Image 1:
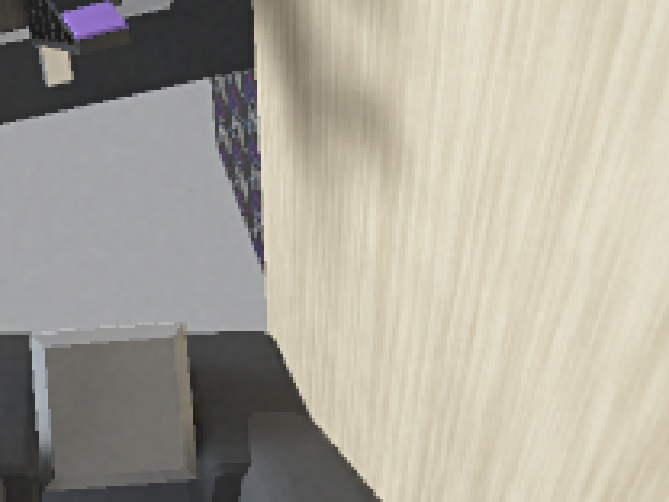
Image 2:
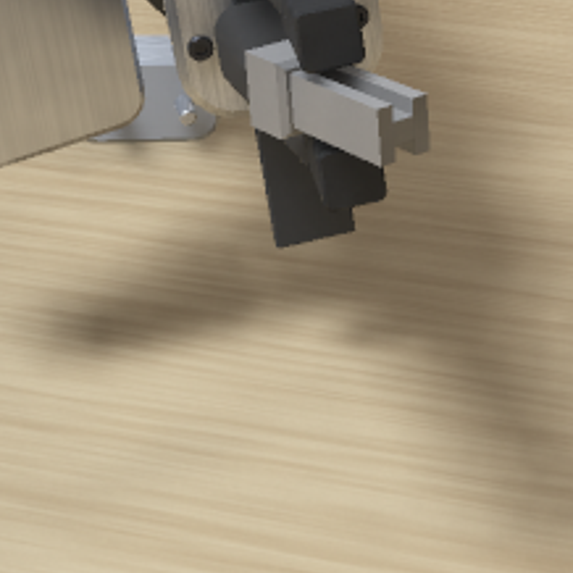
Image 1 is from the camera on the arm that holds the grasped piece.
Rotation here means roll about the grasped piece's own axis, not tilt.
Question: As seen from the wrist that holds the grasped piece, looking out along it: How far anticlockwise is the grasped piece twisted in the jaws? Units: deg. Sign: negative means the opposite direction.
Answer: 4
